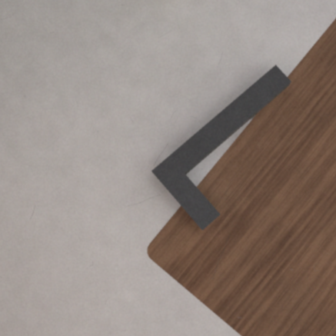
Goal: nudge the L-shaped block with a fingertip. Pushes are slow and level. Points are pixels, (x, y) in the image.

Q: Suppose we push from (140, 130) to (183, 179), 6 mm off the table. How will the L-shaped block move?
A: It slides, and turns counterclockwise by about 20° (seen from above).
